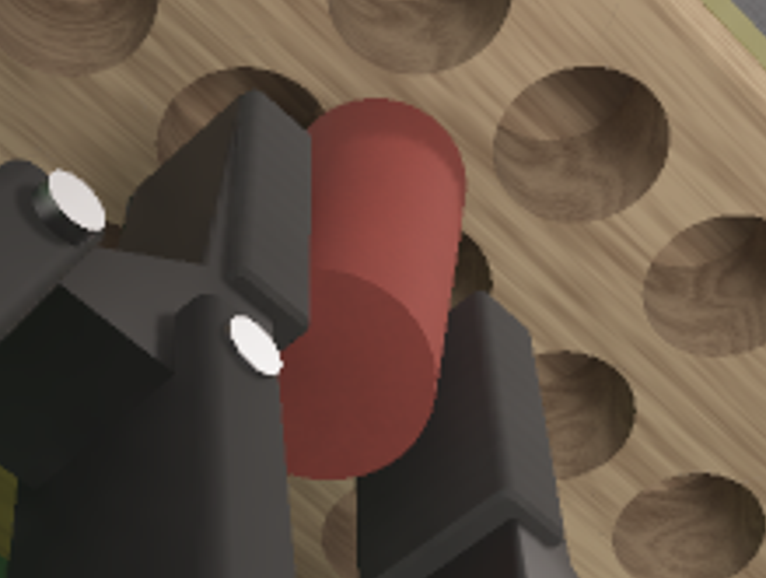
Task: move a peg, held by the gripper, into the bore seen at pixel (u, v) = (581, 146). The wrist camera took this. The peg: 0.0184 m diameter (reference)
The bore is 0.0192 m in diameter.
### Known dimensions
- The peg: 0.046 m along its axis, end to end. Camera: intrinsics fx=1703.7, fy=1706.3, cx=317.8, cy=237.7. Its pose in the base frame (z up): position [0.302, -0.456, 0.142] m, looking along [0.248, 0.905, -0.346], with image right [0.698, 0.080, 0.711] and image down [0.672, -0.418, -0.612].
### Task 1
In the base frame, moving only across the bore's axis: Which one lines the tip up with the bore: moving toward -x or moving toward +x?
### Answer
+x
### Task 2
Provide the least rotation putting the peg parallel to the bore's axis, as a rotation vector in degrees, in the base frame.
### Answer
[0, 0, 13]
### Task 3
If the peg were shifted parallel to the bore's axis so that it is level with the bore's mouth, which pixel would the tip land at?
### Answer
(373,146)
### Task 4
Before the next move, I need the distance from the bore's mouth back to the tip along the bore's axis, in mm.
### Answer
8.2 mm
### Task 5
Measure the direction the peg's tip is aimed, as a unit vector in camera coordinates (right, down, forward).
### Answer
[0.13, -0.36, 0.92]
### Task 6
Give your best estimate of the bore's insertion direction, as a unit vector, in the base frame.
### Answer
[-0.15, 0.99, 0.00]
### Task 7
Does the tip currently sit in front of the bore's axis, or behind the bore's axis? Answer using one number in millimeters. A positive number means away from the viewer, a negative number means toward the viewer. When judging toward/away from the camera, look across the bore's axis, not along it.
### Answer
-5.6
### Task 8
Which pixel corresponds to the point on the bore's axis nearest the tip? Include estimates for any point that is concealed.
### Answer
(593,183)
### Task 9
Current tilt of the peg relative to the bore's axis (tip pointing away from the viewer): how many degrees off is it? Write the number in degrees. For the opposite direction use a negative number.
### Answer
11
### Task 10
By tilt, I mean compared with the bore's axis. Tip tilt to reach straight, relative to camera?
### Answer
11° toward the camera.
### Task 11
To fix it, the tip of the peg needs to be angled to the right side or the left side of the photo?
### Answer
It needs to be angled to the left side.
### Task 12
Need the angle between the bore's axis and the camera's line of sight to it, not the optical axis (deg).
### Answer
29 deg
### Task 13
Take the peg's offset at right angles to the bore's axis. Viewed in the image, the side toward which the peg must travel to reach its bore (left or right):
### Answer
Right
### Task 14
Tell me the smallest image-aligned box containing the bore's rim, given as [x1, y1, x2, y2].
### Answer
[493, 66, 669, 222]
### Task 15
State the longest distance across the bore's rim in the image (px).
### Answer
179 px
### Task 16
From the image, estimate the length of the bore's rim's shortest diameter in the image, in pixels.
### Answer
154 px
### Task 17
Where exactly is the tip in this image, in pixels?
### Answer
(377,183)
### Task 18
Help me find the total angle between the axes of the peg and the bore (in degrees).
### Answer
13 deg
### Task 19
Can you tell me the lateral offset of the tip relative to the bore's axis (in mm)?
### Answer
22.5 mm
